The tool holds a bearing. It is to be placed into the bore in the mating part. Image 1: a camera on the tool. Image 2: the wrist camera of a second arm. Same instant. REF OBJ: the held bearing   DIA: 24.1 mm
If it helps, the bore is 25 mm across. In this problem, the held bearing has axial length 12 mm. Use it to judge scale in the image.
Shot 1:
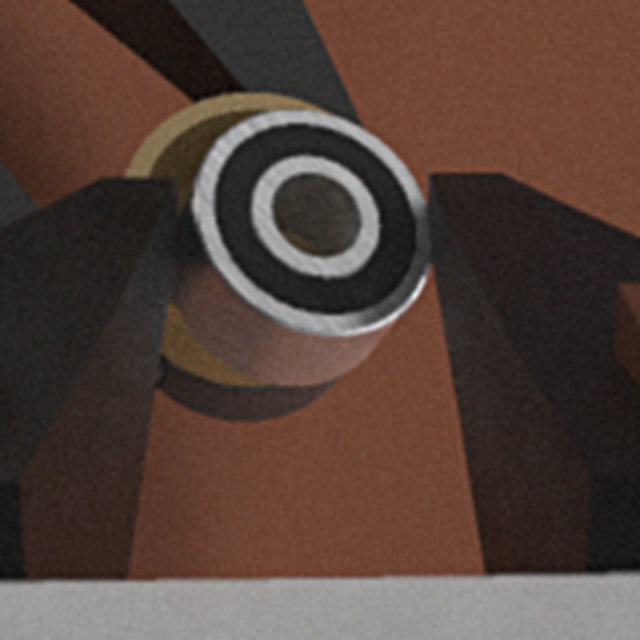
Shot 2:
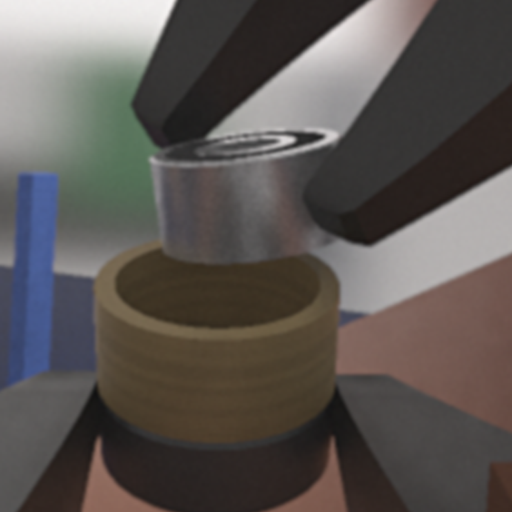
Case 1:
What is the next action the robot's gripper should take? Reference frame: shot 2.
Swing the bearing's rear end 7.8° right and 8.5° closer to the camera, pivoting on its leading end. Move the bearing 0.47 cm left and 0.81 cm closer to the camera. Then guide it straight in.
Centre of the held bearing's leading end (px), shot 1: (281, 270)
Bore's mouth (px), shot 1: (257, 204)
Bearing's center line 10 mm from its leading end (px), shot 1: (310, 223)
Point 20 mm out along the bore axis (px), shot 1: (272, 98)
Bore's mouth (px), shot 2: (217, 280)
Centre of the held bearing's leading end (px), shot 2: (255, 236)
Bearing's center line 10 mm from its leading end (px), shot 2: (246, 159)
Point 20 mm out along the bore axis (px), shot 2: (219, 120)
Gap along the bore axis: 0.25 cm
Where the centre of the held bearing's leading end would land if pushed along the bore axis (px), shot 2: (255, 254)
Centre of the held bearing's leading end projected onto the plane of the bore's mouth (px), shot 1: (279, 282)
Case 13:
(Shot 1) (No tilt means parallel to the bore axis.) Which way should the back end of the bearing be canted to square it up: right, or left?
It should be canted left.
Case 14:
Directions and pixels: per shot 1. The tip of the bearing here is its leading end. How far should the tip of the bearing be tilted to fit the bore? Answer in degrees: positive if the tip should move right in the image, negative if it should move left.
+11.4°
